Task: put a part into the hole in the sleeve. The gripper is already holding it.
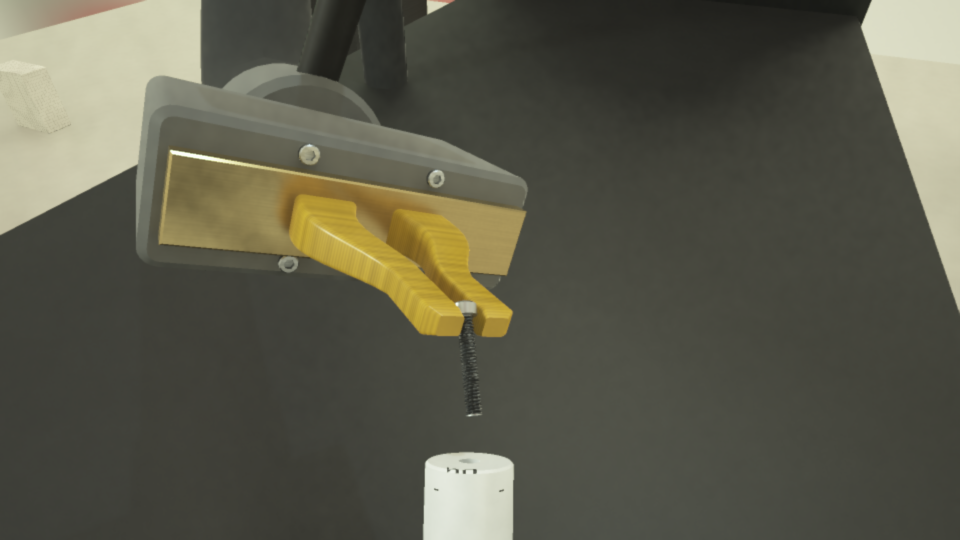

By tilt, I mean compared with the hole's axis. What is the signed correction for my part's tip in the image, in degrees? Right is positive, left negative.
-6.7°
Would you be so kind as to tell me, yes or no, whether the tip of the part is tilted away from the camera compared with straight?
No
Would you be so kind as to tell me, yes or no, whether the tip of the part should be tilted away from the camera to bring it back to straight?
Yes
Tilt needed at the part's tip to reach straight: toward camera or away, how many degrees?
Away, 13.0°
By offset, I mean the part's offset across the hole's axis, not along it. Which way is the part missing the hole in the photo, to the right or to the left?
It's missing it to the right.
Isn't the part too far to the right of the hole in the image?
Yes
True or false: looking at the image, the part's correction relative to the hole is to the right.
False
